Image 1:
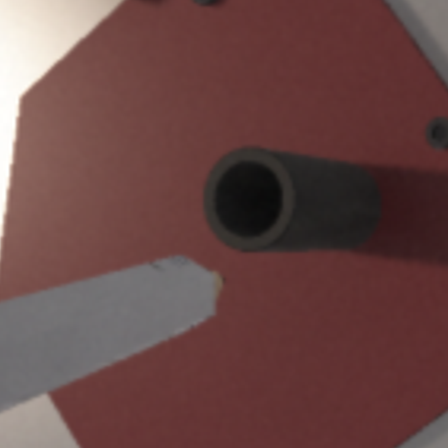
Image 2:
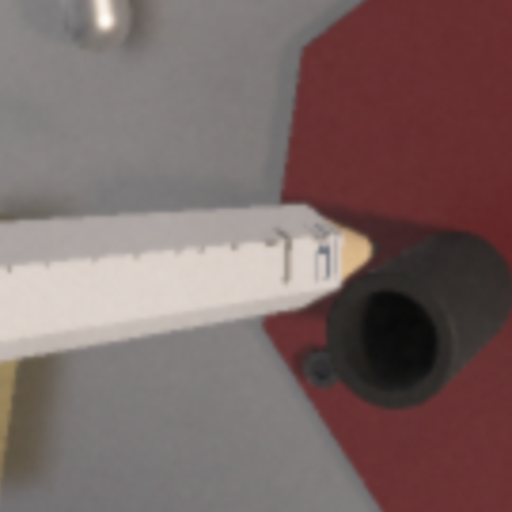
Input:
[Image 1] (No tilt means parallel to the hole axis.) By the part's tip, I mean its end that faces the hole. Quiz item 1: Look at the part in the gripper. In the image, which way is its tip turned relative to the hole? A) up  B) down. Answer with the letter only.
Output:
A
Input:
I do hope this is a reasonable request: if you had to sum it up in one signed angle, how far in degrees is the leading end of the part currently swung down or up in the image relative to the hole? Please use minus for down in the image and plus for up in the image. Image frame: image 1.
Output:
+5°
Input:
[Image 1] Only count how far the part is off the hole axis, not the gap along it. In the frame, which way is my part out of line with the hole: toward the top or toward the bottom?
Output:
bottom
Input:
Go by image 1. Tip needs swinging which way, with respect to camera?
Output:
Toward the camera.
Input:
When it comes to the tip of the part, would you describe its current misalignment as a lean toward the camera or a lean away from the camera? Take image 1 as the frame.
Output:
Away
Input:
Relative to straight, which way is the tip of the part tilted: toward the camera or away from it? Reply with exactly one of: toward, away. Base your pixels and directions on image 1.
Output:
away
